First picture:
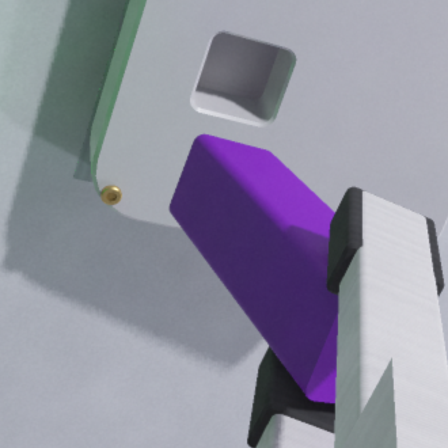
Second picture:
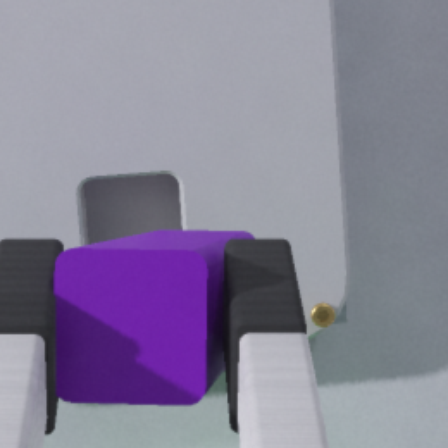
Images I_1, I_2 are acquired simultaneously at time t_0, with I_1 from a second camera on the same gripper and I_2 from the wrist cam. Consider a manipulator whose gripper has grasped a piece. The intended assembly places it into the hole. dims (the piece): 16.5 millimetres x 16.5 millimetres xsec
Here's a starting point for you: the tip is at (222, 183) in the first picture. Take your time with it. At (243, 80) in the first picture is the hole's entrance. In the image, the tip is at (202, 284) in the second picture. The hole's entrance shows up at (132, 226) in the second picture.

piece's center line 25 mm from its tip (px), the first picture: (272, 238)
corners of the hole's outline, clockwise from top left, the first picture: (215, 31), (296, 53), (269, 126), (190, 107)
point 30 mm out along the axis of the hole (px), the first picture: (266, 145)
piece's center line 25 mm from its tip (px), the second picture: (179, 297)
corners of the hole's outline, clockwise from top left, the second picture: (78, 181), (178, 173), (186, 270), (87, 278)
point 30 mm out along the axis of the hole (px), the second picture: (130, 264)
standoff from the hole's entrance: 28 mm
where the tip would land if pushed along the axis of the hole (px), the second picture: (196, 247)
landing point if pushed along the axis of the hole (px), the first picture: (206, 120)
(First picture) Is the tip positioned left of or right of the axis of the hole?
left
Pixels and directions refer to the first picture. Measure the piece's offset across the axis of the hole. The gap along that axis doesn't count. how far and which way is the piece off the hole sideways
10 mm left
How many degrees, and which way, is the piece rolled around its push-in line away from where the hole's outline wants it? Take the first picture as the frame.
4.7° clockwise.
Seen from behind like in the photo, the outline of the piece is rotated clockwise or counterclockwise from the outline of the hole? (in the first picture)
clockwise
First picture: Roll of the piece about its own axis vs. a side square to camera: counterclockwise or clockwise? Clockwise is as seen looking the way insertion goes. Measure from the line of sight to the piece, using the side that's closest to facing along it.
counterclockwise
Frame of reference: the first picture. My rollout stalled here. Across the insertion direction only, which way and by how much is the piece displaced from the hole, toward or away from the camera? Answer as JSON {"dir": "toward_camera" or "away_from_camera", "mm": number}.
{"dir": "away_from_camera", "mm": 6}
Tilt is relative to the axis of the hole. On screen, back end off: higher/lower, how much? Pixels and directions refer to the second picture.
Higher, 9.2°
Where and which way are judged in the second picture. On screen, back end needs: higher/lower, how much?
Lower, 9.2°
